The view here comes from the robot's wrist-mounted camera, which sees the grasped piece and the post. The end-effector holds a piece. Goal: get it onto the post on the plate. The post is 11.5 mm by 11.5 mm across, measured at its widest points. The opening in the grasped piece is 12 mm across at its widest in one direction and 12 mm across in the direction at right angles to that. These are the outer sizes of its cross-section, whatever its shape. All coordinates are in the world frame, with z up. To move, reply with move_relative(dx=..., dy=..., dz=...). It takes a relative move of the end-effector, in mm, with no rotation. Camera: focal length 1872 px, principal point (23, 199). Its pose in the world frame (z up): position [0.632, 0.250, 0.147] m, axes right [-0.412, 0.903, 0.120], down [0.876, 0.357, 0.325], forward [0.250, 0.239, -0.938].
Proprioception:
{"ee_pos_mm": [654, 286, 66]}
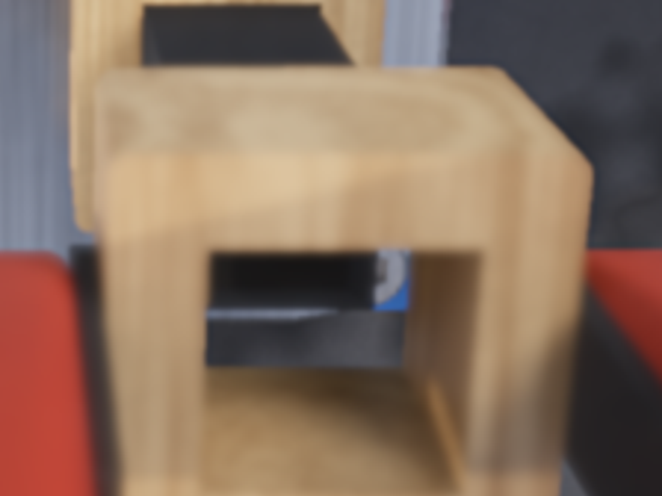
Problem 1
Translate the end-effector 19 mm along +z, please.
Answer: move_relative(dx=0, dy=0, dz=19)
